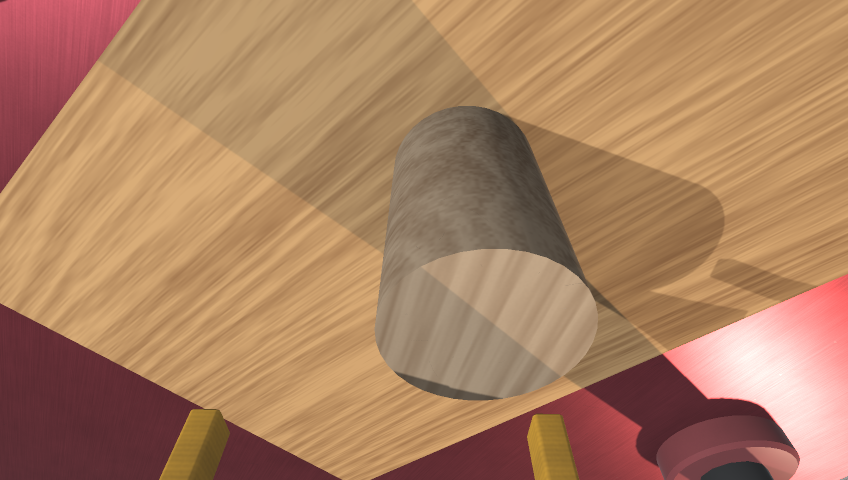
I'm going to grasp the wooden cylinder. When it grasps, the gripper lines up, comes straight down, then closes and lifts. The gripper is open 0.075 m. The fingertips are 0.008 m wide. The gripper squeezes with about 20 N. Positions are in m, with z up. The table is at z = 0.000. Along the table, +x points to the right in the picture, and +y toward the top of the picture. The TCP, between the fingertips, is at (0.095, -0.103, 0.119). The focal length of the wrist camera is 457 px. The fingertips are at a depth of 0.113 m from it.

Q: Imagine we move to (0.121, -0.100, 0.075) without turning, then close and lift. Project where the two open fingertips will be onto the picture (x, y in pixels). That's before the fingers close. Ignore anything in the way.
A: (354, 287) and (588, 290)

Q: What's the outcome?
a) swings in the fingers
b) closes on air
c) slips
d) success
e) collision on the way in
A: d
